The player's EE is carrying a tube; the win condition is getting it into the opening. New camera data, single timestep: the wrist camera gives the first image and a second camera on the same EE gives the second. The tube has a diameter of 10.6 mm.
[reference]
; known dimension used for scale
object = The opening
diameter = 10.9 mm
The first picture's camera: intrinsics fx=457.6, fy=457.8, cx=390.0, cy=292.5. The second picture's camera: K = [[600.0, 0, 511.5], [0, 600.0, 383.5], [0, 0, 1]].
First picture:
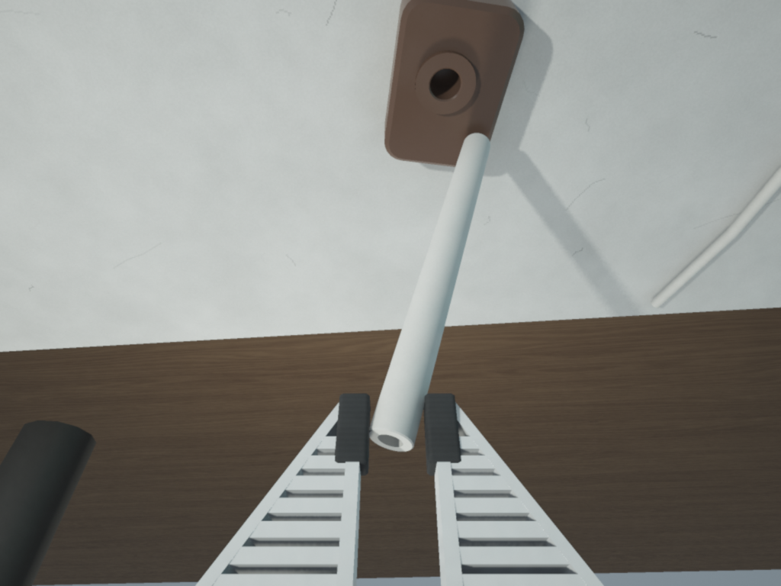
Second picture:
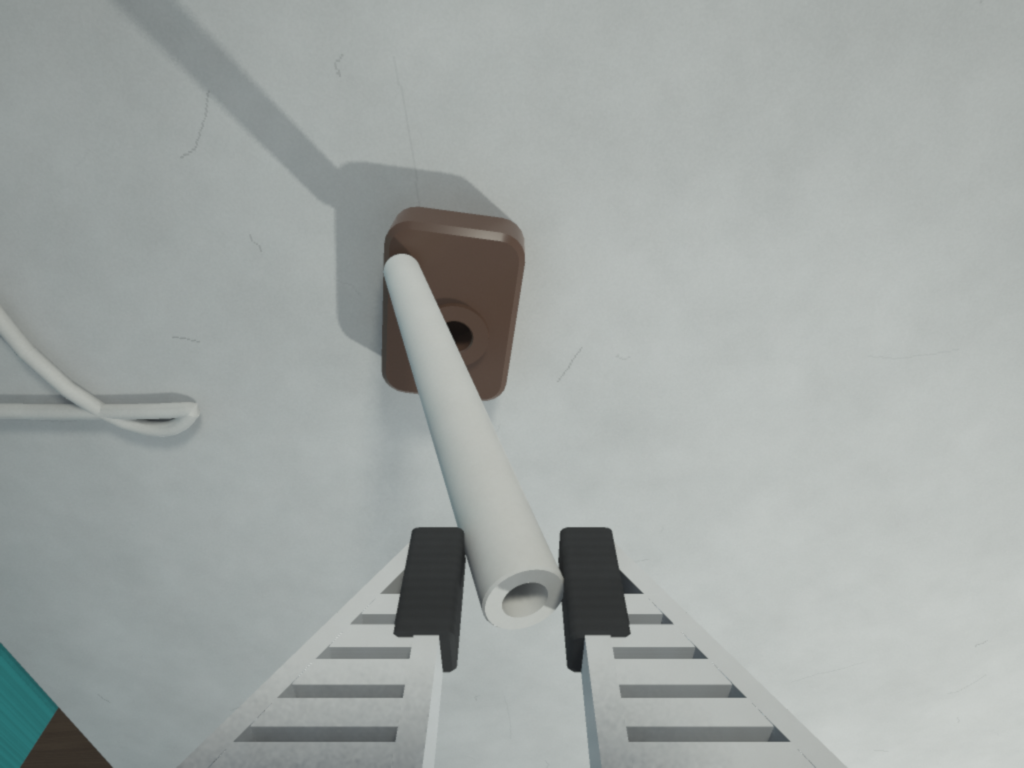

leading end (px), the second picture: (402, 271)
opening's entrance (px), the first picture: (445, 85)

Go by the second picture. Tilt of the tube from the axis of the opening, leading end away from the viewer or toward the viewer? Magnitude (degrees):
8 degrees away

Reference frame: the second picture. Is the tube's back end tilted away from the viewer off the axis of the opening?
no
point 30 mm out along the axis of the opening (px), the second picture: (445, 389)
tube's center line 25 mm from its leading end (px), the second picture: (413, 302)

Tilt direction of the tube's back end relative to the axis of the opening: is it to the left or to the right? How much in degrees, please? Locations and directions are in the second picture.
14 degrees right
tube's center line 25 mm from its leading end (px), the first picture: (465, 182)
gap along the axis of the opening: 0.16 cm
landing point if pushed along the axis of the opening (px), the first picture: (476, 143)
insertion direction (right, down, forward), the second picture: [0.00, -0.54, 0.84]

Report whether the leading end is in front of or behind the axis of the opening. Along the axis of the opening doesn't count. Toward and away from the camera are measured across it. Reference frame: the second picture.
in front

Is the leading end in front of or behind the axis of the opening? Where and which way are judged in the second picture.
in front
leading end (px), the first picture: (476, 145)
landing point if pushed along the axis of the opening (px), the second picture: (402, 269)
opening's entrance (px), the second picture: (454, 337)
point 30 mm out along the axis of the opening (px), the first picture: (453, 125)

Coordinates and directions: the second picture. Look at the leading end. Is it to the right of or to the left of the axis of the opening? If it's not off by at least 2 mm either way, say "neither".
left

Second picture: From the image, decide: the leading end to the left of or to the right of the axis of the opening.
left
